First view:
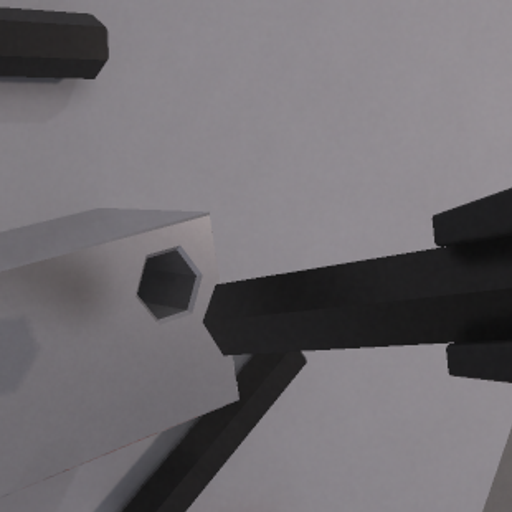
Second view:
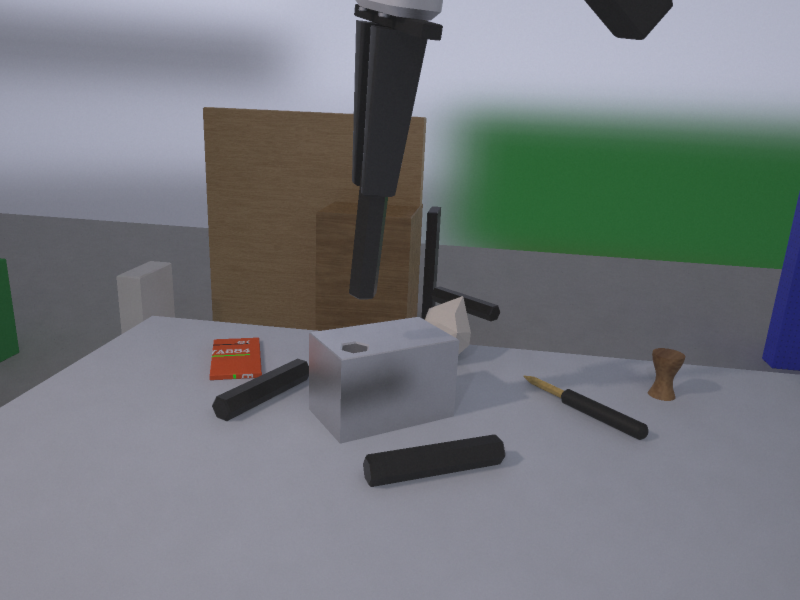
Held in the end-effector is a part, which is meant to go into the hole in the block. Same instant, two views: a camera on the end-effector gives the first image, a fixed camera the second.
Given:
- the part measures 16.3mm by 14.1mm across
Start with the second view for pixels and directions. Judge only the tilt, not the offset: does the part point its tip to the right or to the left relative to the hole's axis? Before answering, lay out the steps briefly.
Tip at x=362, y=294
50 mm back along its center line: x=371, y=210
If it were straight, that would be at x=364, y=206
The difference has a component of 7.1 px to the right
At about 1.86 px/mm, that's 7.1 / 1.86 = 3.8 mm
Its back end leans asin(3.8 / 50) = 4° that way, so its tip points to the left
So: left

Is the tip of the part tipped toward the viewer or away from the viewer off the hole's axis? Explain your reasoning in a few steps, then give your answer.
If it were straight, the part would be seen about 73° from end-on
It's seen about 64° from end-on
Its back end leans 73 - 64 = 9° toward the viewer, so its tip points away from the viewer
So: away

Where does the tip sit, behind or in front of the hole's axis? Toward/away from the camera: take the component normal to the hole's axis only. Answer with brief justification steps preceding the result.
The second view: tip at x=362, y=294, hole at x=354, y=347
The first view: tip at x=233, y=318, hole at x=169, y=285
Let g be the gap along the axis, d the offset away from the second view's camera, and s the offset to the right in the second view
s ≈ 3.8 mm
In the second view it looks 29.8 mm out along the axis: 0.93 g + 0.37 d = 29.8
In the first view it looks 4.8 mm across the axis (down is positive): 1.0 d - 0.08 s = 4.8
Solving: g = 30.0 mm, d = 5.1 mm
So: behind

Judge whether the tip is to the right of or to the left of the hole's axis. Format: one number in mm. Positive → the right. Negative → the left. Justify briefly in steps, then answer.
Tip at x=362, y=294, hole at x=354, y=347
Gap along the axis ≈ 30.1 mm
Pushed straight in, it lands at x=361, y=344
Its miss has a component of 6.5 px to the right
Scale that way ≈ 1.74 px/mm
Offset = 6.5 / 1.74 = 3.7 mm
So: 3.7

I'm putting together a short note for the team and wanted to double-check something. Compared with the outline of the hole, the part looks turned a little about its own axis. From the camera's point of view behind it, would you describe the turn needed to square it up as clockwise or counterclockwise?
Counterclockwise

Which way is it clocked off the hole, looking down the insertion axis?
Clockwise

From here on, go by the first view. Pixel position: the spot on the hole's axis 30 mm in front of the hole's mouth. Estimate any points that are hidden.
x=252, y=297

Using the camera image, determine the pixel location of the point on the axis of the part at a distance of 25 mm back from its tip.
x=313, y=309

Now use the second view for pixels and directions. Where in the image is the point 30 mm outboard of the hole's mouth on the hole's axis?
x=355, y=297

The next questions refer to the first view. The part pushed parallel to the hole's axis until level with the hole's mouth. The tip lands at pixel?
x=151, y=303

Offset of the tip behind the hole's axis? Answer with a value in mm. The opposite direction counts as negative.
-4.1

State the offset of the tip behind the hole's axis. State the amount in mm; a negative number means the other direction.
-4.1
